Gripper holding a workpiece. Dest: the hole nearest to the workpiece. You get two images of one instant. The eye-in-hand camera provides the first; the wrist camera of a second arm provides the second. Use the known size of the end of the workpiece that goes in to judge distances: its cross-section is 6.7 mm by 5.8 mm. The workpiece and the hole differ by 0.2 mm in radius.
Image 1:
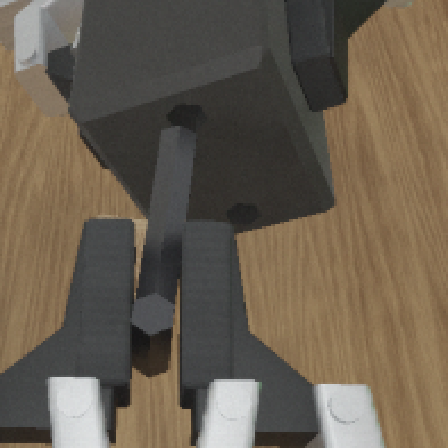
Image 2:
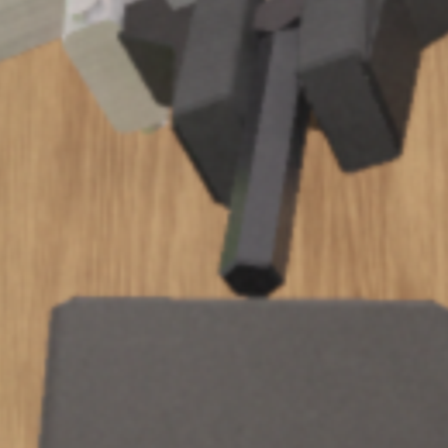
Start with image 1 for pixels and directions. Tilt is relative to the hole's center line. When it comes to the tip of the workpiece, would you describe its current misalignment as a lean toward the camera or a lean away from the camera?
Toward

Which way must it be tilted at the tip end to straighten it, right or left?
left

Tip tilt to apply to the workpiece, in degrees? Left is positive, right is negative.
+5.5°

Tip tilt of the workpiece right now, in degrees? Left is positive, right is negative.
-5.5°

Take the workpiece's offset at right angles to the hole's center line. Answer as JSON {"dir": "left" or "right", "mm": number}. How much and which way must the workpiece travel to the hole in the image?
{"dir": "right", "mm": 1.3}

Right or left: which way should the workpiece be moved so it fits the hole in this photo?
right

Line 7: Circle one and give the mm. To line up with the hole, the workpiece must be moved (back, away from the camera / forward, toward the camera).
Back, away from the camera, 0.8 mm

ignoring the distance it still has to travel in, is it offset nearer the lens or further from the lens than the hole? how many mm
nearer the lens, 0.8 mm

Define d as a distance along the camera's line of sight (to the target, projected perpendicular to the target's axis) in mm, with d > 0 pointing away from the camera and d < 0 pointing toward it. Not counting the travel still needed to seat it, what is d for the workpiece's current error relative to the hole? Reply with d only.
-0.8
